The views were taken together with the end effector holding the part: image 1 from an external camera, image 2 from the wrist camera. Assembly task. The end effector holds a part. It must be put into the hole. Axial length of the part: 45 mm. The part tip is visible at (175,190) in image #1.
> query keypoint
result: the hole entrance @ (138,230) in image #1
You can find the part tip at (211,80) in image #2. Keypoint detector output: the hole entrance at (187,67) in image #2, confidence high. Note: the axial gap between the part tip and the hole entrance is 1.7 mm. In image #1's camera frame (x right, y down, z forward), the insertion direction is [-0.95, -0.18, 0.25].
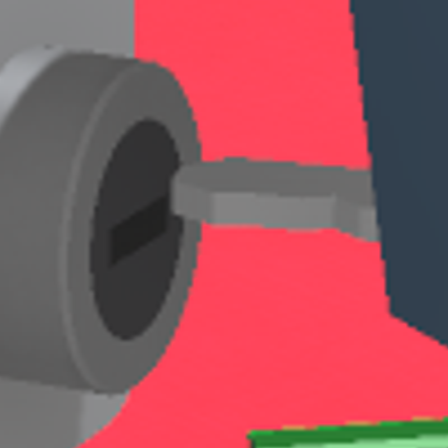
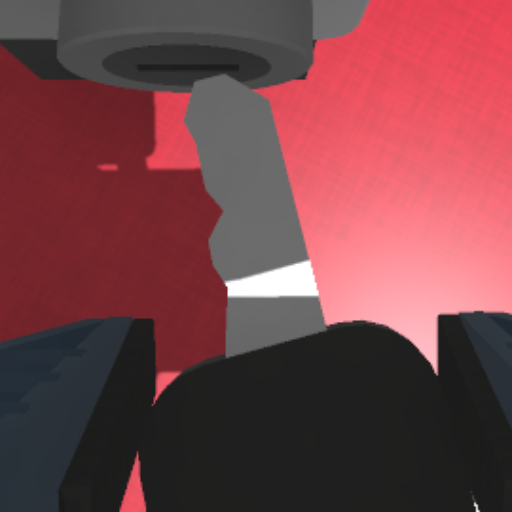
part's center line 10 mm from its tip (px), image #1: (325,203)
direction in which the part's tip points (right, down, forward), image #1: [-1.00, -0.10, 0.03]
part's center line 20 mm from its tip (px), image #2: (268,322)
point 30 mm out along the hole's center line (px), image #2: (178,442)
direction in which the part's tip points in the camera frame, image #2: [-0.25, -0.94, 0.22]
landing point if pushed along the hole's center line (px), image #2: (211,60)
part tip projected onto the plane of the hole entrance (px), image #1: (151,186)

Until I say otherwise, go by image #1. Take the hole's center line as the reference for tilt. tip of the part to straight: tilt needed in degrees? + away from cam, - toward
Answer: +13°

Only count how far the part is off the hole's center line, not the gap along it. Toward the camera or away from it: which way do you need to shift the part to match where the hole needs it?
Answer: Toward

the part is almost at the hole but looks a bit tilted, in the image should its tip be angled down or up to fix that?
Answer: its tip should be angled up.

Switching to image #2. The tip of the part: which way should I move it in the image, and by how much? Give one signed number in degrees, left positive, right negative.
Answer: -14°

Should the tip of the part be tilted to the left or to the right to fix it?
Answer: The tip should be tilted to the right.
